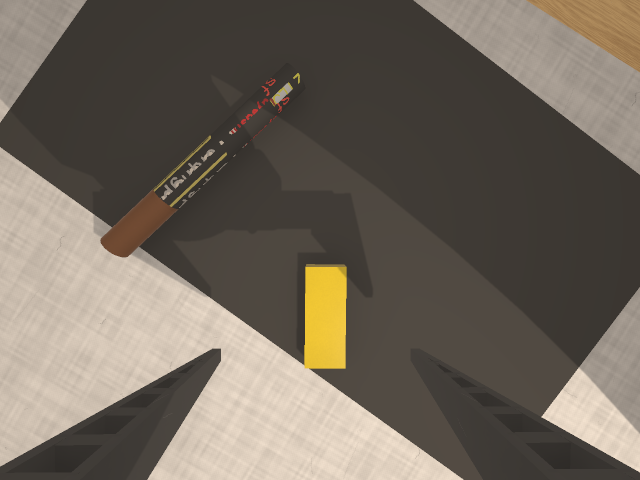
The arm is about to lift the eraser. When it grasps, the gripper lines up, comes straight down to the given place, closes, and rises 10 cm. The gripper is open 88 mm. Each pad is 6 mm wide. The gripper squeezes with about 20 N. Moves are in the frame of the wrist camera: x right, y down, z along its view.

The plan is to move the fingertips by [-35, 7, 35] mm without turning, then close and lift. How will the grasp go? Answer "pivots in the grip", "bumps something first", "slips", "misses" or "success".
bumps something first

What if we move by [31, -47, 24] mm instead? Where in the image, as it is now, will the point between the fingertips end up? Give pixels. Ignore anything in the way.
[372, 251]

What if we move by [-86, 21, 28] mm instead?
[164, 371]

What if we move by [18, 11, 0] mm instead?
[355, 378]

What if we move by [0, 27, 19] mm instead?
[316, 389]
